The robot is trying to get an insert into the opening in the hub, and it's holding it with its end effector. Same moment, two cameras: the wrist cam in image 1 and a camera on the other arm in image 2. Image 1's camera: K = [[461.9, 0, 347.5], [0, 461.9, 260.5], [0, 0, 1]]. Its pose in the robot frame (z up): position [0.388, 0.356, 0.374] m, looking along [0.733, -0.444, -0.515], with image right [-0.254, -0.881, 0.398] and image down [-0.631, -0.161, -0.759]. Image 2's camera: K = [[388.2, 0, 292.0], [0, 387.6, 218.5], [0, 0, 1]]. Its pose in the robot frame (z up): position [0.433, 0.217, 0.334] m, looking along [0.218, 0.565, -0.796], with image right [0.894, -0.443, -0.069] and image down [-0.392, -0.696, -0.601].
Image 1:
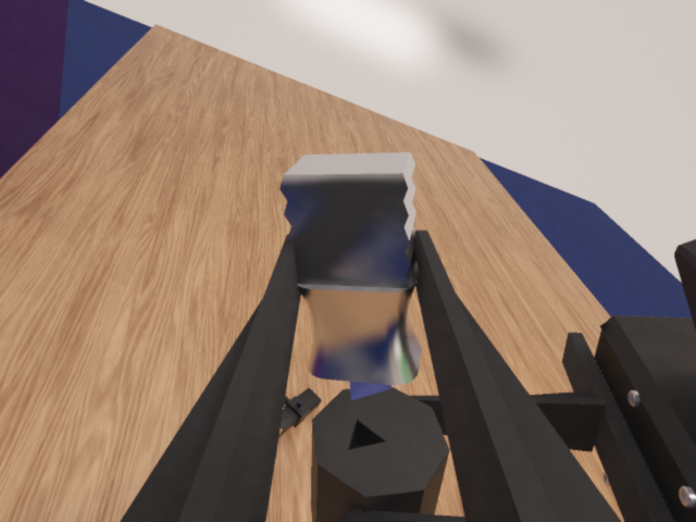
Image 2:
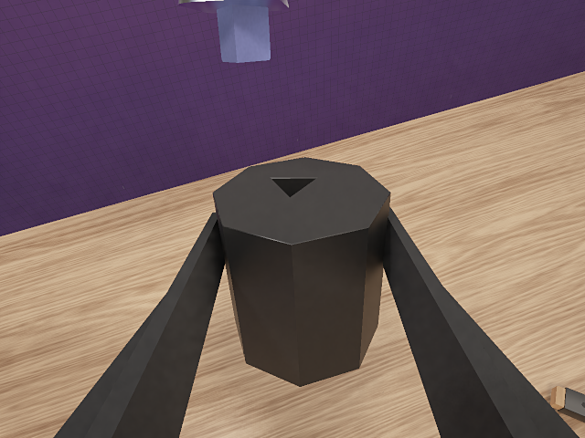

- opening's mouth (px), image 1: (363, 436)
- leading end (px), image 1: (367, 386)
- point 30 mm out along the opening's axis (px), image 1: (370, 363)
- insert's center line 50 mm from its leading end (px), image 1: (353, 209)
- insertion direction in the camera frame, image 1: [-0.05, 0.87, 0.49]
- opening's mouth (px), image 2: (292, 183)
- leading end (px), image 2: (243, 61)
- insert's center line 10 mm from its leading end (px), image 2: (239, 9)
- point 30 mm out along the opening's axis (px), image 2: (285, 59)
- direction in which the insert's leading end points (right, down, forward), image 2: [0.04, 0.91, 0.41]
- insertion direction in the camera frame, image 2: [0.05, 0.85, 0.53]
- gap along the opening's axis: 30.0 mm
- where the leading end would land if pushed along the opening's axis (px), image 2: (256, 185)
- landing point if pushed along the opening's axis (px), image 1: (360, 461)
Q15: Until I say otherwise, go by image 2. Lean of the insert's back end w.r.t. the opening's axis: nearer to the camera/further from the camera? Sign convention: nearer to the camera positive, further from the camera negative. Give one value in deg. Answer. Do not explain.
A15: -8
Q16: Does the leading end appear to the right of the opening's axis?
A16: no
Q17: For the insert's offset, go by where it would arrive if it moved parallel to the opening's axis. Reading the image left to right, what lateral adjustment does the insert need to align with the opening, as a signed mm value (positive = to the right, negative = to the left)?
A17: +9.2 mm
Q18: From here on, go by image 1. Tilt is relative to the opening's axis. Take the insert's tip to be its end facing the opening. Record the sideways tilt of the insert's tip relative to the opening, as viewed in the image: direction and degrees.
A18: Right, 8°
